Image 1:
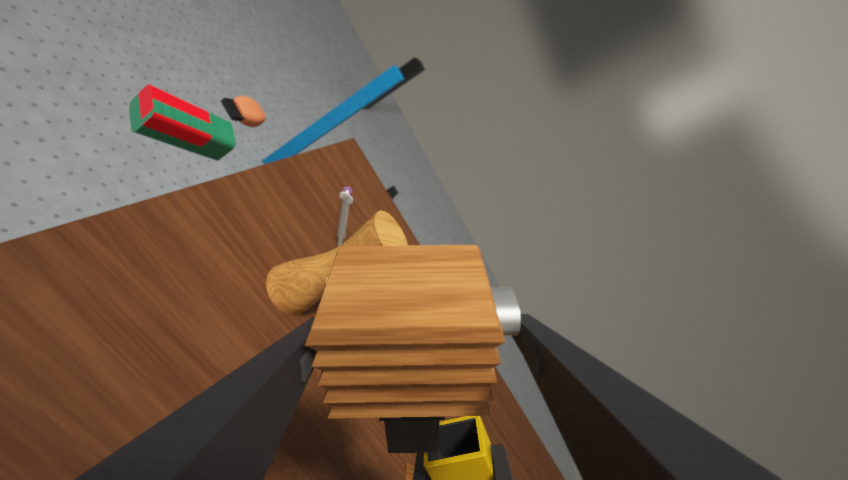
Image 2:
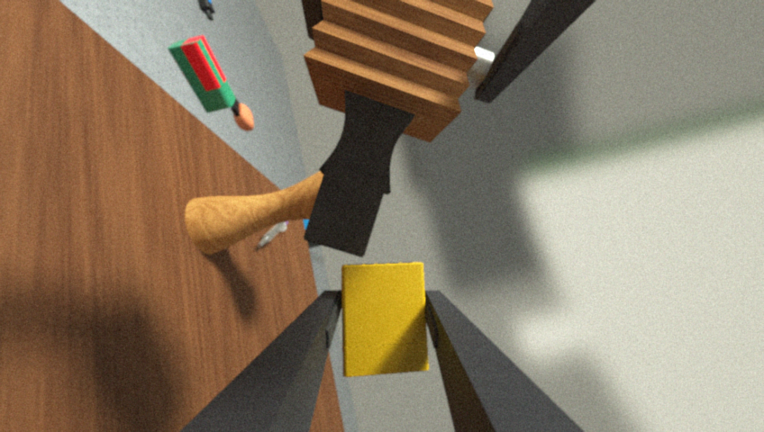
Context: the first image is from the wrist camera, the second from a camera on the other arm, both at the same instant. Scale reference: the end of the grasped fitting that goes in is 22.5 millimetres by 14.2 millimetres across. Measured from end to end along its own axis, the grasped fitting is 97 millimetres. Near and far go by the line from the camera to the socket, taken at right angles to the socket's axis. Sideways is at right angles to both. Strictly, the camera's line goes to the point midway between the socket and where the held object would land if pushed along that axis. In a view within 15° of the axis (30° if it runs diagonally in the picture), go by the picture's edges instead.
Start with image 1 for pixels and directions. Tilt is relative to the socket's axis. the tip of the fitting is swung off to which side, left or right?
left
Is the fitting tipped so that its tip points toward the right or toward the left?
Its tip points toward the left.
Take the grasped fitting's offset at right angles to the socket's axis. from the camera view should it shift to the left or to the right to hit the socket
to the right
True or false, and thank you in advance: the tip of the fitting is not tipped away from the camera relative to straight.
False
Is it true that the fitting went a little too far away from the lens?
Yes
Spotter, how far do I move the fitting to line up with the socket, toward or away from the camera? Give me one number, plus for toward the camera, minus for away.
+7 mm
